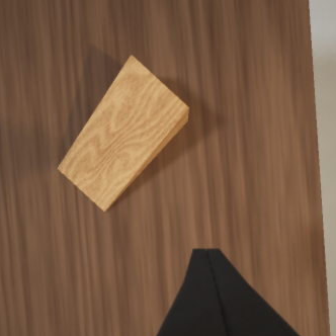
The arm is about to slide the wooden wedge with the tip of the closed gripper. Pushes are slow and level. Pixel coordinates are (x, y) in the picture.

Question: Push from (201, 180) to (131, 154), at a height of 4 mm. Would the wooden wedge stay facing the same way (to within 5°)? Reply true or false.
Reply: false

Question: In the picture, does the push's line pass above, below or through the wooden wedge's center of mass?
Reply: Below it

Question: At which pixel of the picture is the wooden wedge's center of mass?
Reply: (131, 128)

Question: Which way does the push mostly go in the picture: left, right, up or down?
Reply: left
